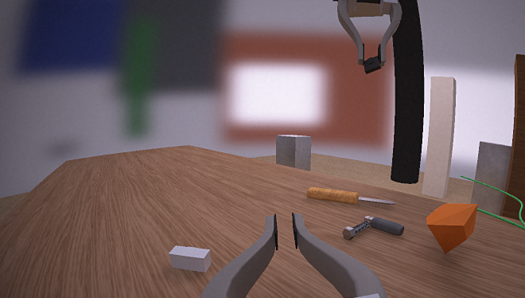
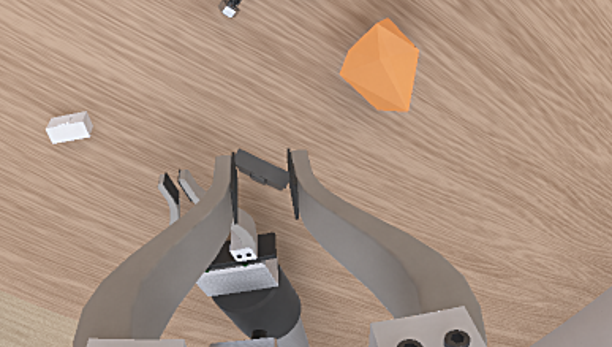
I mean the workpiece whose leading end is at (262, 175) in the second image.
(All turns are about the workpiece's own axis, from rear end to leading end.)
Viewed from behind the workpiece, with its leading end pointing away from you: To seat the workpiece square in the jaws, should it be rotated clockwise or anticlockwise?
anticlockwise

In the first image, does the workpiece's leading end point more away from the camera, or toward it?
toward

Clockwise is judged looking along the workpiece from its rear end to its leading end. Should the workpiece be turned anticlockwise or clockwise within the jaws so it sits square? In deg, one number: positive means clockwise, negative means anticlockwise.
-30

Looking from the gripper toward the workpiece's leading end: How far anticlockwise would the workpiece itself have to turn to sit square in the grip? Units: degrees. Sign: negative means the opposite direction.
30
